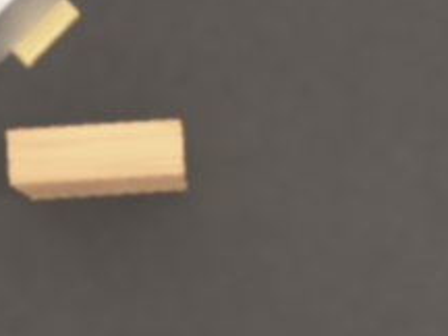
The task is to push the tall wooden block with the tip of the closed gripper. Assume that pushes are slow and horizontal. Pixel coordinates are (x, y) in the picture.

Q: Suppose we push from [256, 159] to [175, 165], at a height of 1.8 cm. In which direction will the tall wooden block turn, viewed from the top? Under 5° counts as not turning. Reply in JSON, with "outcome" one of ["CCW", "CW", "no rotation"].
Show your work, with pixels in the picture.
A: In the picture, it goes mostly left.
The center of mass is at [101, 161]. Projected to the push's height, it's at [105, 166].
The push's line passes through the center of mass.
Pushing left, through the center of mass, slides it with almost no turn.
Answer: {"outcome": "no rotation"}
